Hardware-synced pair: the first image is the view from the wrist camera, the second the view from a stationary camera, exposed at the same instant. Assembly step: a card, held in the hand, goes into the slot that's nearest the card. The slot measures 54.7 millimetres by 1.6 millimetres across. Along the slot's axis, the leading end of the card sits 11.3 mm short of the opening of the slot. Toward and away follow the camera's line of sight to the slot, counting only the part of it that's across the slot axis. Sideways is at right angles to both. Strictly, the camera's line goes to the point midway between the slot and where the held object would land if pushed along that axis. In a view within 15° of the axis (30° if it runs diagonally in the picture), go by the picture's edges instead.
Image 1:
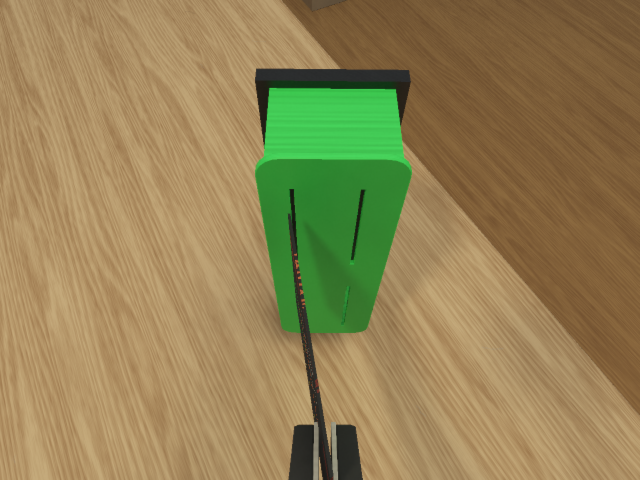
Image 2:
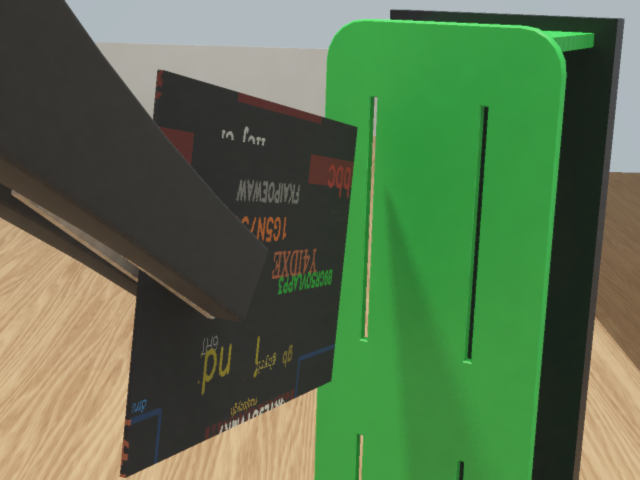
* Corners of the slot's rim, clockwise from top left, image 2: x=370, y=100, x=376, y=101, x=366, y=337, x=360, y=336
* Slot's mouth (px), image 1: x=294, y=231
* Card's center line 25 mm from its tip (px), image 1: x=301, y=315
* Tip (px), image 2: x=342, y=254
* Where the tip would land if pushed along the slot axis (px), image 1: x=294, y=237
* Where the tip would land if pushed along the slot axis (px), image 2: x=366, y=243
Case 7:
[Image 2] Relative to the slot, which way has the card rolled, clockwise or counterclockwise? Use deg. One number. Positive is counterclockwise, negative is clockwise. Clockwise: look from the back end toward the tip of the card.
0.7
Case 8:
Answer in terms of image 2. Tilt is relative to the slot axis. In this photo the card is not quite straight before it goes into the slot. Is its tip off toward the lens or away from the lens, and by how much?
Away from the lens, 13.6°
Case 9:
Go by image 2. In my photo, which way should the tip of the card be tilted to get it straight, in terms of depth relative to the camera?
Toward the camera
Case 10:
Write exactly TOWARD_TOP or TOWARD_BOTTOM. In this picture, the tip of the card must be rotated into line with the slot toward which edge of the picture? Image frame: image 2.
TOWARD_TOP
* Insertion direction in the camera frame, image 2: [0.49, -0.20, 0.85]
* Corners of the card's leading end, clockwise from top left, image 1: x=287, y=216, x=290, y=215, x=297, y=299, x=295, y=300
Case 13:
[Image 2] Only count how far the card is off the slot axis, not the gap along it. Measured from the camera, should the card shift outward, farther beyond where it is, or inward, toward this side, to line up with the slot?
Inward
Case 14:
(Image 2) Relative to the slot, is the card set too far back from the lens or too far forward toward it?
Too far back from the lens, 2.6 mm.
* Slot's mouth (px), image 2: x=368, y=222
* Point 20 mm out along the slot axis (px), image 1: x=292, y=276
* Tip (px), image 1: x=293, y=262
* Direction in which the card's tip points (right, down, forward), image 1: [-0.16, -0.73, 0.67]
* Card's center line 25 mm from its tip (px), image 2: x=301, y=259
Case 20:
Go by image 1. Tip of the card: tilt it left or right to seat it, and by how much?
Right by 8.3°
